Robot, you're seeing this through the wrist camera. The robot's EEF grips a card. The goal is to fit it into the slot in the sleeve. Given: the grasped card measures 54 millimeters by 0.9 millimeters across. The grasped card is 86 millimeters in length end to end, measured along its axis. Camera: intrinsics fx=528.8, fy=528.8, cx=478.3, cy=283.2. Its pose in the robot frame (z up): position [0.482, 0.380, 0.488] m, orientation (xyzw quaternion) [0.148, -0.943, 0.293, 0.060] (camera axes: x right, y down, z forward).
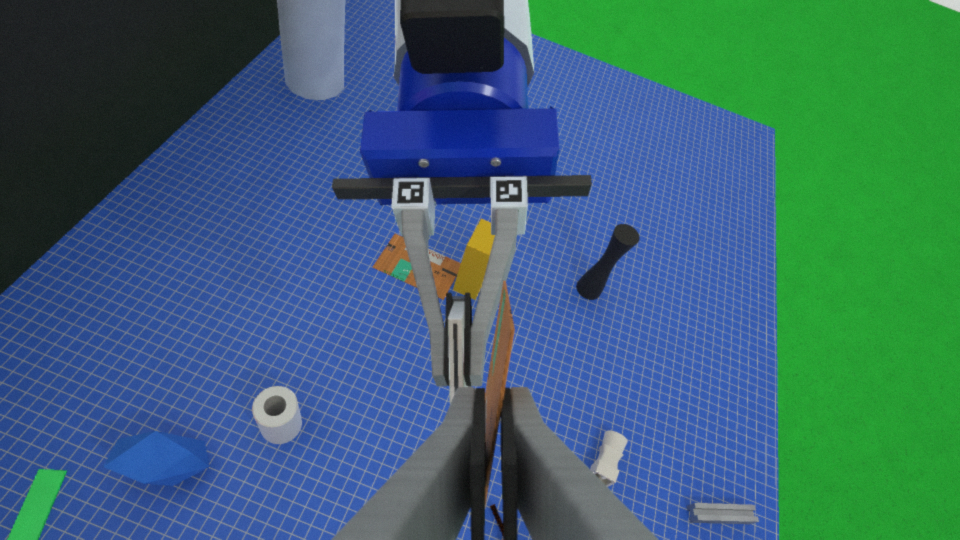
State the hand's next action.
Turn the card 9.4° anticlockwise, as seen from its tail end. Move the card 13 mm to the left and 20 mm further from the camera. Then slide it straight in.

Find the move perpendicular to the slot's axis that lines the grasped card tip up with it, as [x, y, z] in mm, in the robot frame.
[8.2, 16.3, -15.5]

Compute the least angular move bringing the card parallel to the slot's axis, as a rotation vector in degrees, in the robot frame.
[-1, 0, 0]

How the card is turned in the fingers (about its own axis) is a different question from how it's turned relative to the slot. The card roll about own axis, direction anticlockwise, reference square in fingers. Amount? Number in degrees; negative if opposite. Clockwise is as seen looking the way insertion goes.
-9.4

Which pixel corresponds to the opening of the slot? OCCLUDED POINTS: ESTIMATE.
[456, 389]

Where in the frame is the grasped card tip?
[493, 348]

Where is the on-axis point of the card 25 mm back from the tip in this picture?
[493, 367]

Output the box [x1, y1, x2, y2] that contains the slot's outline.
[452, 325, 459, 451]

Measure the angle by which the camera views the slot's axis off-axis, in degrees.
20.7

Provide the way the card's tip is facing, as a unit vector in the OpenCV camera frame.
[0.03, -0.13, 0.99]

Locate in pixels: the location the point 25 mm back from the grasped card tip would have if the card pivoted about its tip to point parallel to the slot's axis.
[493, 368]

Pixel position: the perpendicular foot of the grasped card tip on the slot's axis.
[455, 394]
